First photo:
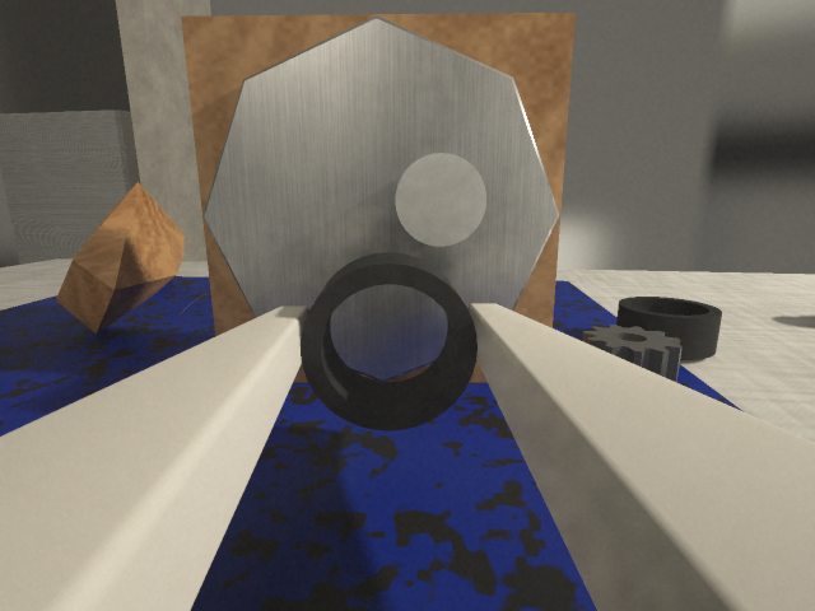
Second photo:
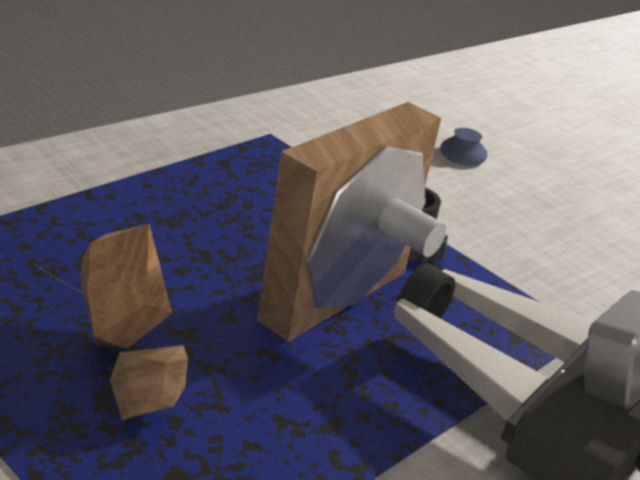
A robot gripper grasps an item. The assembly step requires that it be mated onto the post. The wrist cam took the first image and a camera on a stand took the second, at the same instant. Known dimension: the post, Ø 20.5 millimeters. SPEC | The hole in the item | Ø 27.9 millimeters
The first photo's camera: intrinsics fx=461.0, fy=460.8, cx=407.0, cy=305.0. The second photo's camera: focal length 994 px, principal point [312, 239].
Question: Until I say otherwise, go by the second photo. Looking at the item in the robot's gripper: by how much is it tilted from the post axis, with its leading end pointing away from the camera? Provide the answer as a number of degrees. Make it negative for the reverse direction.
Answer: -3
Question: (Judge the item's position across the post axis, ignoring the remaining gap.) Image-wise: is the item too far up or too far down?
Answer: Too far down
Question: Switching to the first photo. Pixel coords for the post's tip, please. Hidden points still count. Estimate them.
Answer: [440, 200]
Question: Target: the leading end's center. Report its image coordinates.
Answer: [389, 327]
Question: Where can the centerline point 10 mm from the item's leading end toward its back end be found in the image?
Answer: [389, 341]
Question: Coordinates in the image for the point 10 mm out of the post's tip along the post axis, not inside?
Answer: [443, 201]
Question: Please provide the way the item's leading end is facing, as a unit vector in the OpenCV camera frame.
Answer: [-0.04, -0.25, 0.97]
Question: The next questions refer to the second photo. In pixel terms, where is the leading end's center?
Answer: [413, 291]
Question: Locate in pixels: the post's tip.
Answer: [434, 240]
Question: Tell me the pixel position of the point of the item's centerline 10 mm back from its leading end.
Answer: [427, 300]
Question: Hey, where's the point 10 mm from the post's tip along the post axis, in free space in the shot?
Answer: [449, 248]
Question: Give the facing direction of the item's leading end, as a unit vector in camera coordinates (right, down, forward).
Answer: [-0.77, -0.44, 0.45]
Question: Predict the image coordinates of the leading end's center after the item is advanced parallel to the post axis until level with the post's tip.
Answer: [411, 290]
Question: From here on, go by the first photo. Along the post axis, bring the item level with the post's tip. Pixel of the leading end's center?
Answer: [389, 326]
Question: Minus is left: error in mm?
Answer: -11.8 mm
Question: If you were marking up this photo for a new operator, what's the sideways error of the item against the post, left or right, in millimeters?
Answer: Left, 11.8 mm
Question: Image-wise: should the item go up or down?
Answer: Up
